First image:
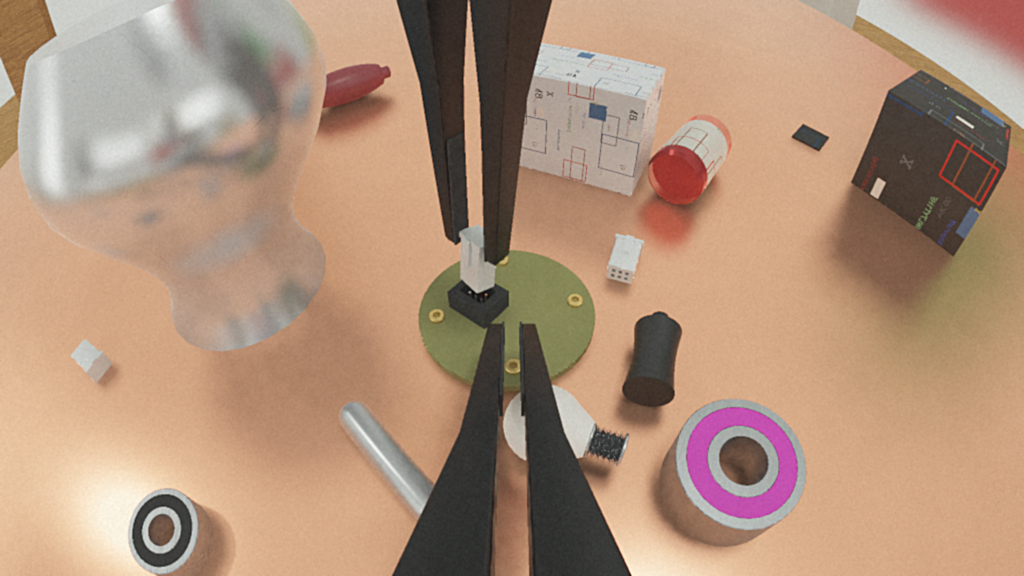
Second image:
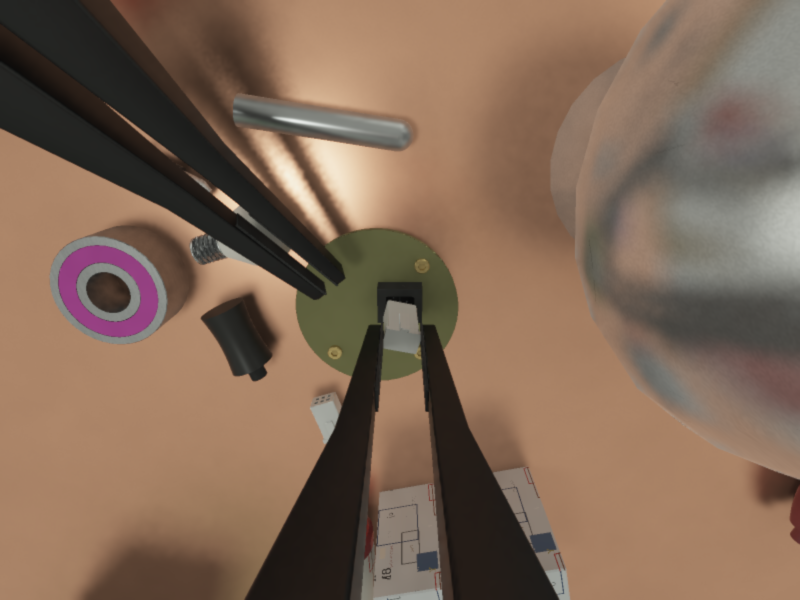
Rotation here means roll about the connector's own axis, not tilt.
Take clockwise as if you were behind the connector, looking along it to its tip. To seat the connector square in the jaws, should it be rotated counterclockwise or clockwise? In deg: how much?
14° counterclockwise
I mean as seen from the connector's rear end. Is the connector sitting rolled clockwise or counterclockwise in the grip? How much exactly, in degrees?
14° clockwise
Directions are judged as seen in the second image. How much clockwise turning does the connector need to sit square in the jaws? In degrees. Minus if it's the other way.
-14
